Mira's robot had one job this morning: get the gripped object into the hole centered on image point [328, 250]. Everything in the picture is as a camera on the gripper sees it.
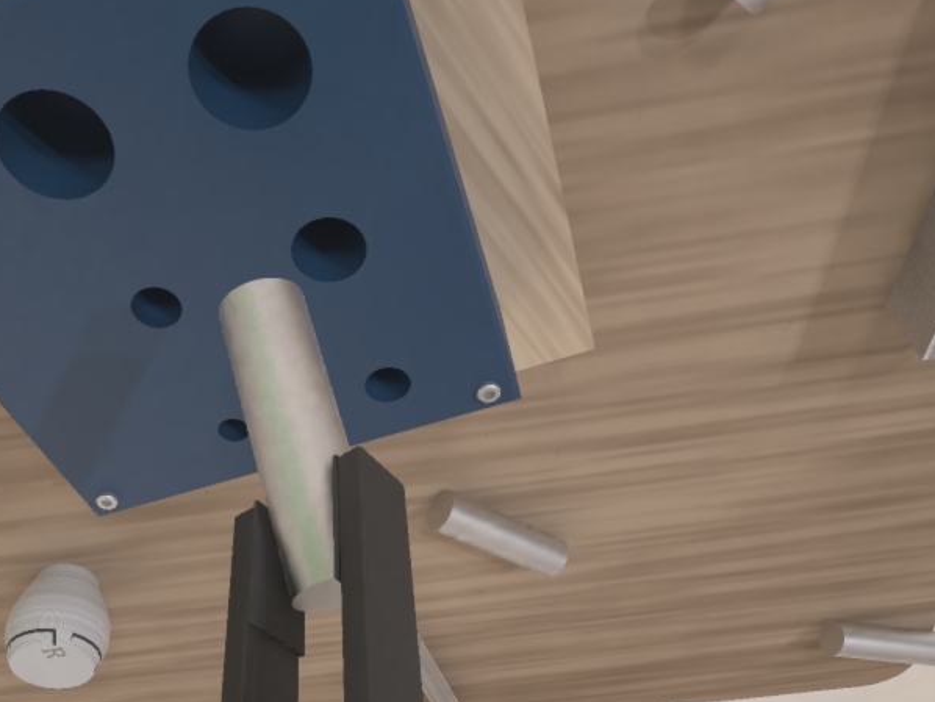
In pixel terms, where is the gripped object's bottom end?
(261, 306)
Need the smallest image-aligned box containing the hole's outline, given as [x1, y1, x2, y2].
[290, 217, 366, 282]
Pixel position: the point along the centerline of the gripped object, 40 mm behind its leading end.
(336, 576)
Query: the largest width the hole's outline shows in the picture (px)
76 px
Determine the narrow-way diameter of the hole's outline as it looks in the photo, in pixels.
64 px
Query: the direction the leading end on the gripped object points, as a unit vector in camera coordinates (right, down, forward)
[-0.26, -0.88, 0.40]
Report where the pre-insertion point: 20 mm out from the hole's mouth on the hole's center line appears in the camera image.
(332, 327)
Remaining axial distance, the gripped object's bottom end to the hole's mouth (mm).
28 mm
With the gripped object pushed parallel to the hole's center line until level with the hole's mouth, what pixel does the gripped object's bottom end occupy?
(264, 194)
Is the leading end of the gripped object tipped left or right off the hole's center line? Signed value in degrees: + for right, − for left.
-13
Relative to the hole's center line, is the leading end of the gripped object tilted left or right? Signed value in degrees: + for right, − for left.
-13
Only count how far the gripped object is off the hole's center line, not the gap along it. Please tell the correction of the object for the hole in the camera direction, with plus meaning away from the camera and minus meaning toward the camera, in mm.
+10 mm
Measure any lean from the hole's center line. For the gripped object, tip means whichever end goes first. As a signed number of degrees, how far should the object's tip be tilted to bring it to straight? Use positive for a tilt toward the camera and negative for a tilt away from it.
-17°
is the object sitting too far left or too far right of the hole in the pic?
too far left
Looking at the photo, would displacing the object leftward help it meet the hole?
No
